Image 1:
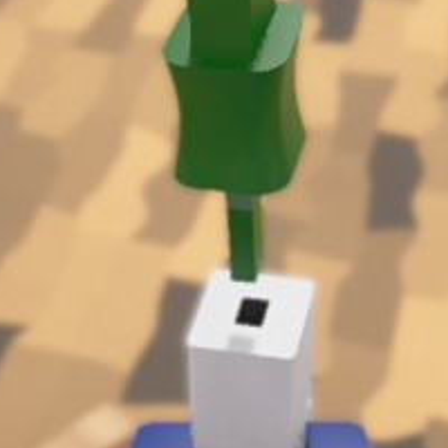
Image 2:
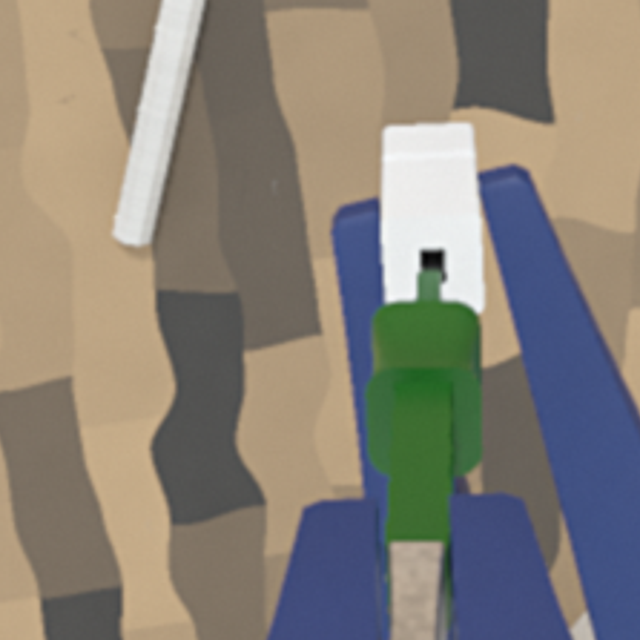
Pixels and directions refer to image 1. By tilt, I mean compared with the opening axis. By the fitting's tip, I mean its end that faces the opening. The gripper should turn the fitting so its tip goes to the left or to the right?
So the tip goes to the left.
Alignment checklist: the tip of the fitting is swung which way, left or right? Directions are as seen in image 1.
right
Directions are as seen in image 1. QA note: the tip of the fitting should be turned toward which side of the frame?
Left
